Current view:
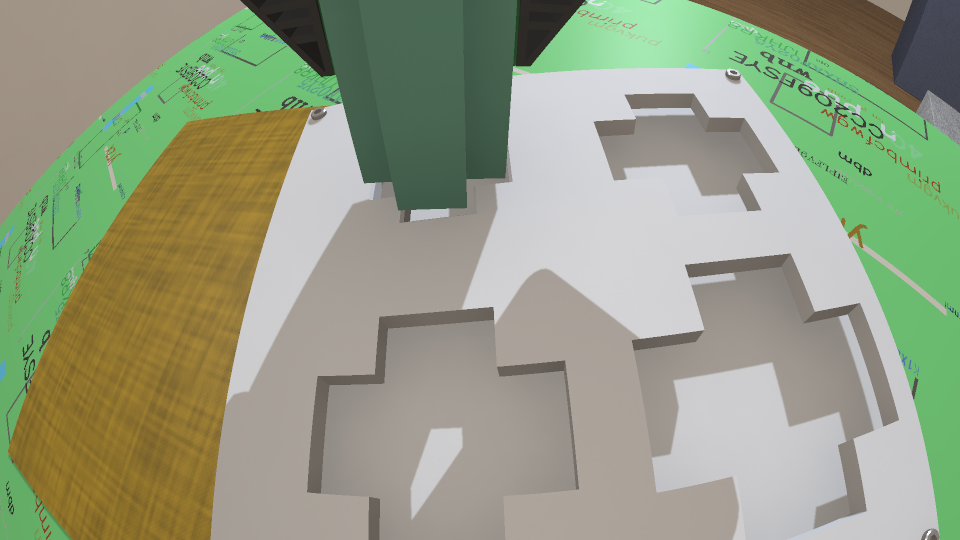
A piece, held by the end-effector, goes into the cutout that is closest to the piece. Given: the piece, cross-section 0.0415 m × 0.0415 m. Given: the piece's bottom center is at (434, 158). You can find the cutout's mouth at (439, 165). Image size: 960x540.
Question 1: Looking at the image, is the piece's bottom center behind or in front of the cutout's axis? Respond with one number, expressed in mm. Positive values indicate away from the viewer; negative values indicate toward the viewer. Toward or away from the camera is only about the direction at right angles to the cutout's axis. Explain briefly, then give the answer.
Bottom at (434, 158), cutout at (439, 165)
Gap along the axis ≈ 7.6 mm
Pushed straight in, it lands at (439, 175)
Its miss has a component of 10.1 px toward the viewer
Scale that way ≈ 2.06 px/mm
Offset = 10.1 / 2.06 = 4.9 mm
Answer: -4.9

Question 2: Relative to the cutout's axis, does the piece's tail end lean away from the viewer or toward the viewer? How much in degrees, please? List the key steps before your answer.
If it were straight, the piece would be seen about 50° from end-on
It's seen about 48° from end-on
Its tail end leans 50 - 48 = 2° toward the viewer, so its bottom points away from the viewer
Answer: toward, 2 degrees

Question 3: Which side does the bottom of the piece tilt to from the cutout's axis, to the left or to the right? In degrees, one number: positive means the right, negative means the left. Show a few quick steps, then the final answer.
Bottom at (434, 158)
50 mm back along its center line: (421, 4)
If it were straight, that would be at (392, 7)
The difference has a component of 28.5 px to the right
At about 4.33 px/mm, that's 28.5 / 4.33 = 6.6 mm
Its tail end leans asin(6.6 / 50) = 8° that way, so its bottom points to the left
Answer: -8
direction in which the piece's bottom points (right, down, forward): [0.00, 0.53, 0.85]
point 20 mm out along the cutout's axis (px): (426, 116)
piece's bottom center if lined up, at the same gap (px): (434, 147)
